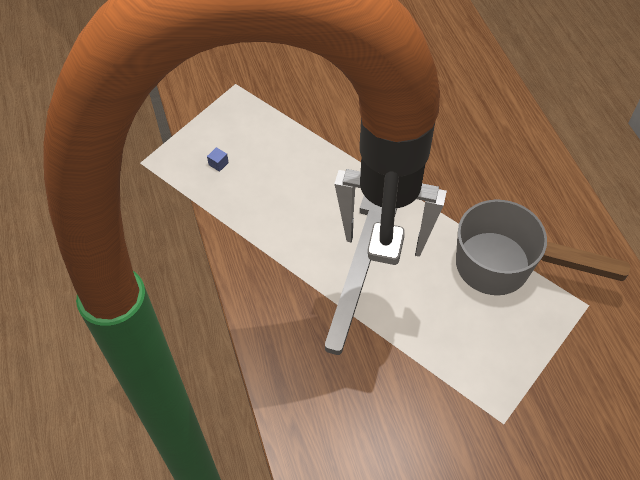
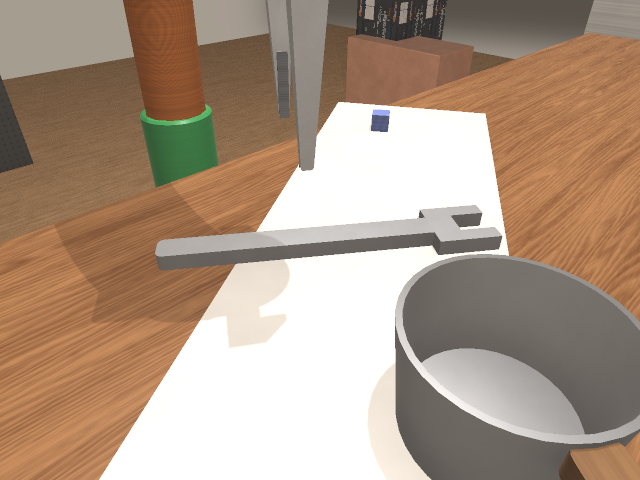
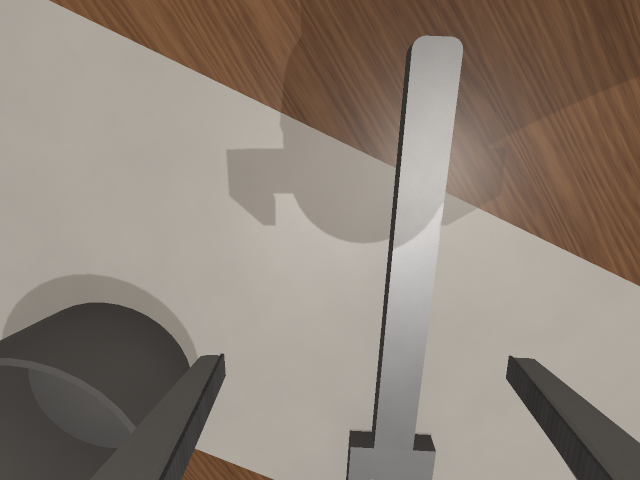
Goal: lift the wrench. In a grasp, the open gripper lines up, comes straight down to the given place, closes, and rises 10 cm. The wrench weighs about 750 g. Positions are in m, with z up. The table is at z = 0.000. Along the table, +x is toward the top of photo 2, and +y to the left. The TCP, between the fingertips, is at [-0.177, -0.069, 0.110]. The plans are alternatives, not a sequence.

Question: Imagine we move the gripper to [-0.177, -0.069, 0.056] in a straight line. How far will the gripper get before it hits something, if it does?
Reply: All the way

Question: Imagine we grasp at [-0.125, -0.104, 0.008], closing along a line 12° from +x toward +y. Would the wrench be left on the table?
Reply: No.

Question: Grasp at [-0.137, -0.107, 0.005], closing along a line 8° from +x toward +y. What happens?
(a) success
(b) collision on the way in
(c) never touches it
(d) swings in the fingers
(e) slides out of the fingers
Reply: a

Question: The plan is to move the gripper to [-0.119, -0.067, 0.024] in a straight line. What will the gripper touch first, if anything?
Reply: Nothing

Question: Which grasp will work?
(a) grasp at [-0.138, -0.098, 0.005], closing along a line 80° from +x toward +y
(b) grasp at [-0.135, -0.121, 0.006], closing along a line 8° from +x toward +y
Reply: (b)

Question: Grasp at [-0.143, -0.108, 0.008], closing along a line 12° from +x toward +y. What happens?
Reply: It's held firmly, and lifts cleanly.

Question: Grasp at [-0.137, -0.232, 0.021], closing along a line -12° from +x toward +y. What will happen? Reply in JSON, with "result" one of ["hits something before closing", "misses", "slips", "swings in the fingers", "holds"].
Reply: {"result": "misses"}

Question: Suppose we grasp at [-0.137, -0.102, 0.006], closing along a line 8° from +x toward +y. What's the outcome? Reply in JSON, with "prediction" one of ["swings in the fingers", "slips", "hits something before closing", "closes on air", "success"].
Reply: {"prediction": "success"}

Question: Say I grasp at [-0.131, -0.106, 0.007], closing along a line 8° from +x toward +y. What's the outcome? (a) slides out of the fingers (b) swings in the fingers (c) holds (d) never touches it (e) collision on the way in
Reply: c
